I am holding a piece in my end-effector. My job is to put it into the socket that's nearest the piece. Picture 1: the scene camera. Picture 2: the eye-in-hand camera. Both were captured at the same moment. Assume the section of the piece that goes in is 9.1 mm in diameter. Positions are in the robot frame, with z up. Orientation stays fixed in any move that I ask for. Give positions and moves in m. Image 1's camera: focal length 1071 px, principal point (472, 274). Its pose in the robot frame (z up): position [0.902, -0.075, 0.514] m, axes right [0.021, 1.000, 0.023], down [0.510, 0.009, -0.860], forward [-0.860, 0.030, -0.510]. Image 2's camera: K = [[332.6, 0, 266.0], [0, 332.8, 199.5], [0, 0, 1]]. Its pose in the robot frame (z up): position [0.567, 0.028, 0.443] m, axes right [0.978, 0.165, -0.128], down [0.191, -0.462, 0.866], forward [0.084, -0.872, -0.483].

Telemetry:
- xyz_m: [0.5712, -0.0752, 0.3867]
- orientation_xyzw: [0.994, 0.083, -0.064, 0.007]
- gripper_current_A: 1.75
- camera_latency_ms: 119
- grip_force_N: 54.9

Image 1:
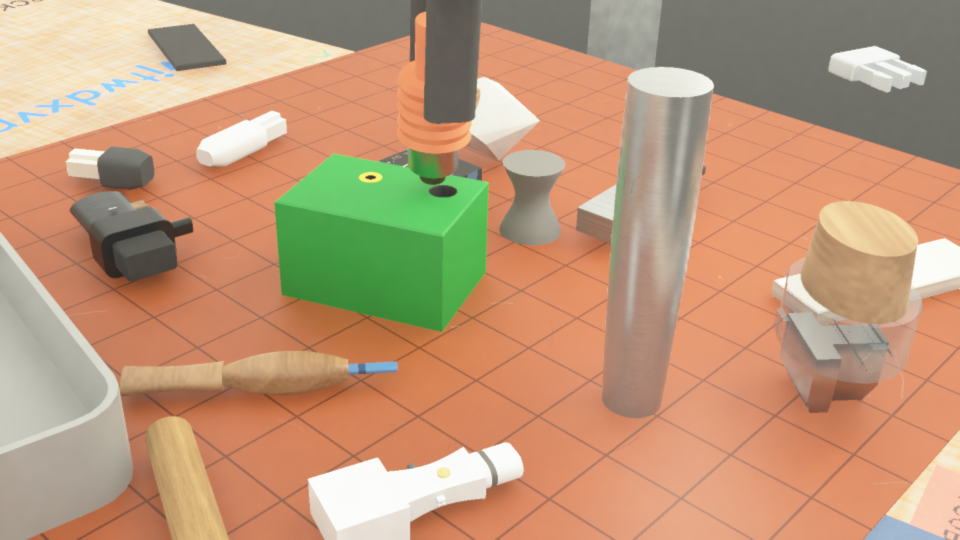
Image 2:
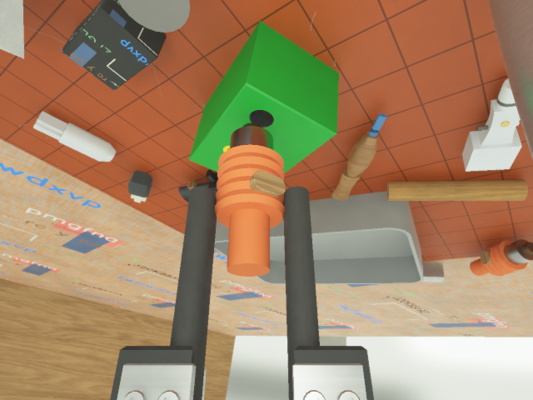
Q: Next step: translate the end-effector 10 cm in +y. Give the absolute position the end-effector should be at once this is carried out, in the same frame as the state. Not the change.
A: [0.5712, 0.0248, 0.3867]
